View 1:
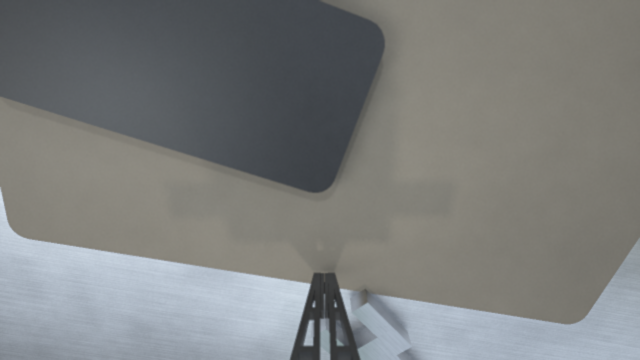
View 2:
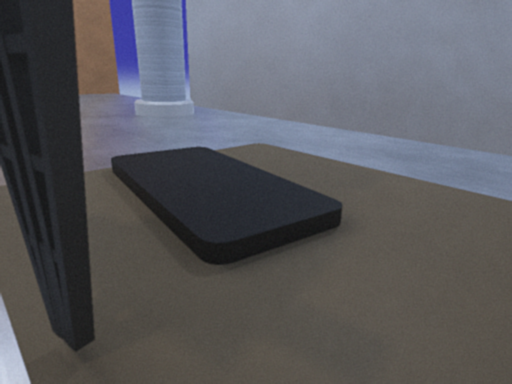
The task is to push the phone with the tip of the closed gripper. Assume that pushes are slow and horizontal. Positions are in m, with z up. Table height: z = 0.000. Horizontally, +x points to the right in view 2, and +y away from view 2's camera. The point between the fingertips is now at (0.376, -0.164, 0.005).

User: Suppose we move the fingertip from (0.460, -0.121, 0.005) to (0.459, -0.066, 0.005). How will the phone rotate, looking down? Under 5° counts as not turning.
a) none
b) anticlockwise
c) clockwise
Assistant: b
